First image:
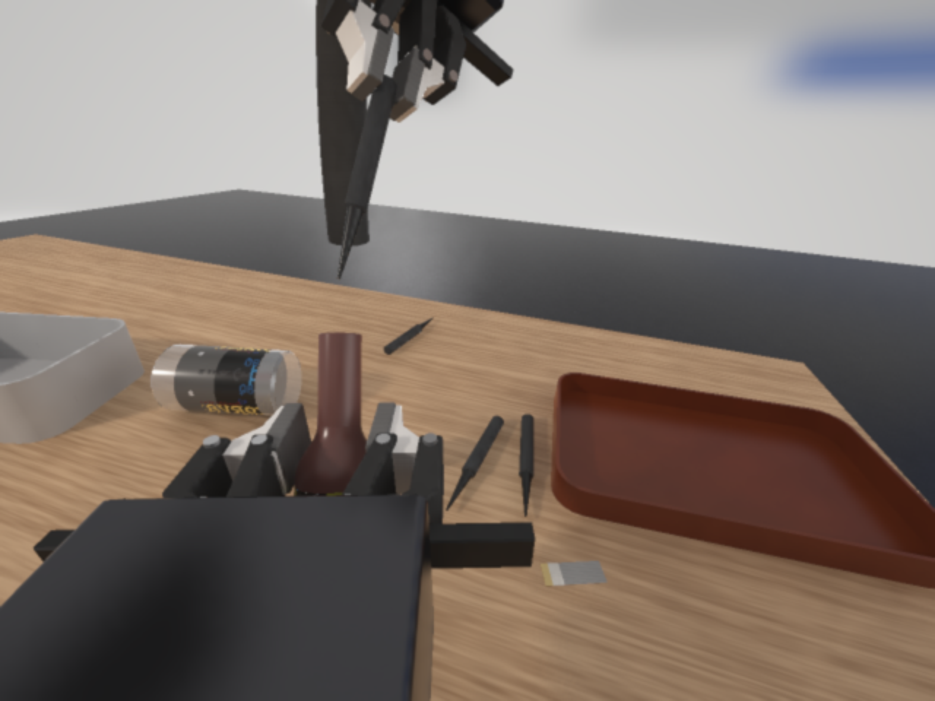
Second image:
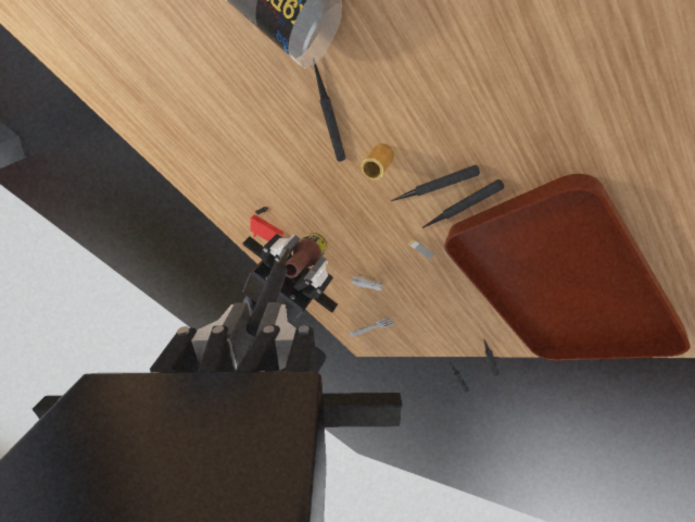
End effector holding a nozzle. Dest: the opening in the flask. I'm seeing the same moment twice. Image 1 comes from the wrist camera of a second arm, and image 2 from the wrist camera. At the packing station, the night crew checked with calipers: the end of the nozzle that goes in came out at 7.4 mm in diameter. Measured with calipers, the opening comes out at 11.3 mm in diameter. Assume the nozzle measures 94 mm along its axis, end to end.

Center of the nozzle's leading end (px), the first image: (338, 278)
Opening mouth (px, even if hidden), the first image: (340, 334)
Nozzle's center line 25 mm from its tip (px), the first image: (351, 225)
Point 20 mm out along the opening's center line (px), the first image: (341, 281)
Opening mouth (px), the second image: (290, 270)
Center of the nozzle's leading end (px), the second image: (288, 249)
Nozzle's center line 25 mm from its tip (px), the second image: (282, 264)
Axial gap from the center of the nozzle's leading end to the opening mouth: 27 mm
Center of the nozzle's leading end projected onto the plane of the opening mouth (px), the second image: (299, 239)
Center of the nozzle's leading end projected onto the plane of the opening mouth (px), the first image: (338, 340)

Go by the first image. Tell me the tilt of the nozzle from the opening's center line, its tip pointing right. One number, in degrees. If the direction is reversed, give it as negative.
-12

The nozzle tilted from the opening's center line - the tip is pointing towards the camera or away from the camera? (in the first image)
Away

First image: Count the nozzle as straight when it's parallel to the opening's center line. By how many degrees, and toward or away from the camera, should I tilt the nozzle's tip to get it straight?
4 degrees, toward the camera.

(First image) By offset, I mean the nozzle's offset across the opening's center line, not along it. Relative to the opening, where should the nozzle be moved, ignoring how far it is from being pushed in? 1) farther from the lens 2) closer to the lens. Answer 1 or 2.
2

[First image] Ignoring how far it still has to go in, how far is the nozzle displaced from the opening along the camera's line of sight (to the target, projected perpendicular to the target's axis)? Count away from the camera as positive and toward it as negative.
+30 mm

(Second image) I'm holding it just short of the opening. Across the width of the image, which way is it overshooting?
To the right.

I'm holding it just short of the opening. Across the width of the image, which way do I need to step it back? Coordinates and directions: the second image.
To the left.
